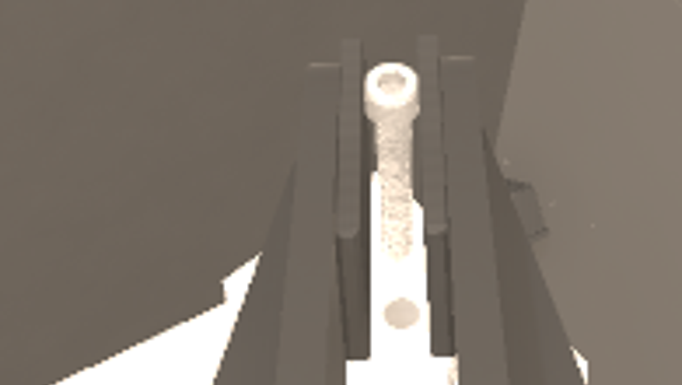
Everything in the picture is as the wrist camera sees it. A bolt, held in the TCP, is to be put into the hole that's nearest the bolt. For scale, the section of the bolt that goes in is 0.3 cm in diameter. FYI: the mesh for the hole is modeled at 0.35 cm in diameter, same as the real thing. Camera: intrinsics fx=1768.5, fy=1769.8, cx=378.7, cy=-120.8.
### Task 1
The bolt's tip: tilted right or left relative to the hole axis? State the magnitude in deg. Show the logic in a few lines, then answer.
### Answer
Tip at (397,249)
20 mm back along its center line: (392,112)
If it were straight, that would be at (387,112)
The difference has a component of 5.5 px right
At about 11.88 px/mm, that's 5.5 / 11.88 = 0.5 mm
Its tail end leans asin(0.5 / 20) = 1° that way, so its tip points left
Answer: 1° left
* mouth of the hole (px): (401,311)
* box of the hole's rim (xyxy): [383, 296, 419, 327]
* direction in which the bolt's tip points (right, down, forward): [0.03, 0.72, 0.69]
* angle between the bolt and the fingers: 72°
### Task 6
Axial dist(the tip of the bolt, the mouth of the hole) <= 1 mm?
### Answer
no
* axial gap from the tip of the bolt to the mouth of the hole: 10.4 mm
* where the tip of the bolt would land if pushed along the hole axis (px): (402,311)
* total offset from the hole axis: 0.1 mm
